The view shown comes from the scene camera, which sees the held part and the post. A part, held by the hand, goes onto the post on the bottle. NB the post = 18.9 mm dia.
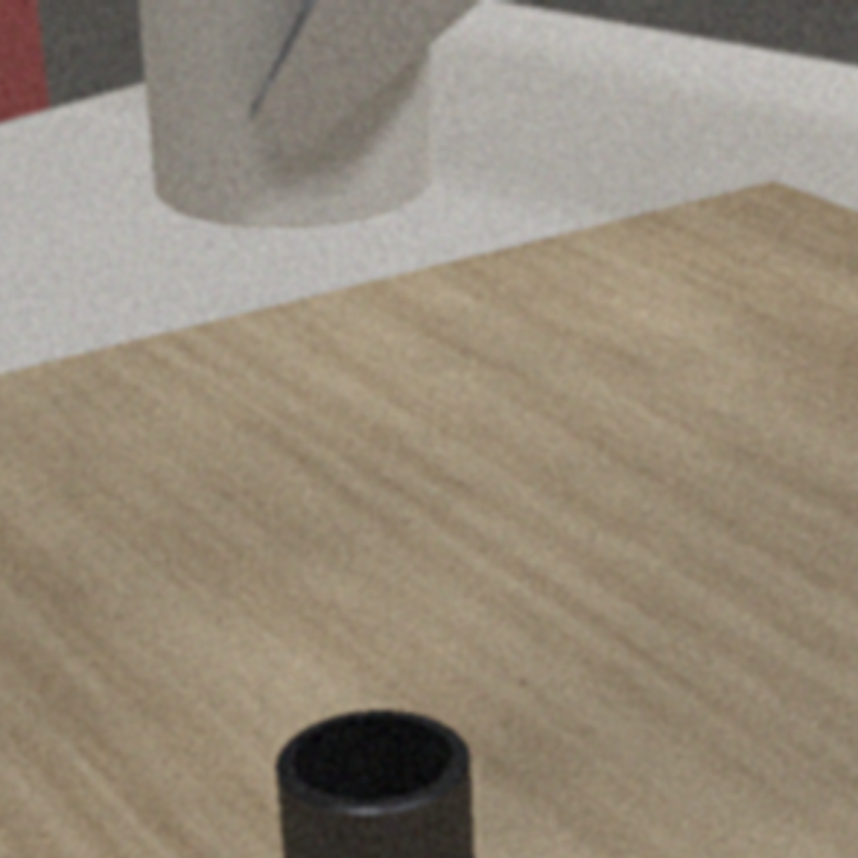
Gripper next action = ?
Shift the part 3.8 mm right and 14.2 mm to the near side. Then slide it straight on.
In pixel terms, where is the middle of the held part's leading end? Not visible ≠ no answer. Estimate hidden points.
(292, 183)
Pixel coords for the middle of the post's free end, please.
(372, 757)
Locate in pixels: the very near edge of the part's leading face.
(294, 228)
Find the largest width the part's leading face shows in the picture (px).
277
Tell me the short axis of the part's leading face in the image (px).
87
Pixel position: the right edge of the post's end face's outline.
(470, 750)
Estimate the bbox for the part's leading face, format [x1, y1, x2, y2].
[154, 141, 431, 229]
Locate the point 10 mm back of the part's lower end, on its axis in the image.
(287, 72)
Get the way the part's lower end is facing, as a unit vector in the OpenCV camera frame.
[0.03, 0.86, 0.50]
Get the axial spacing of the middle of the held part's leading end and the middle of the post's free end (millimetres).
52.3
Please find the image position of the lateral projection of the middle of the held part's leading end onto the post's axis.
(339, 230)
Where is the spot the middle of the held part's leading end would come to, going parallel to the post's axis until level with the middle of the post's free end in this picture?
(329, 686)
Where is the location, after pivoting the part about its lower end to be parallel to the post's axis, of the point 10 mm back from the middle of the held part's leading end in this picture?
(284, 71)
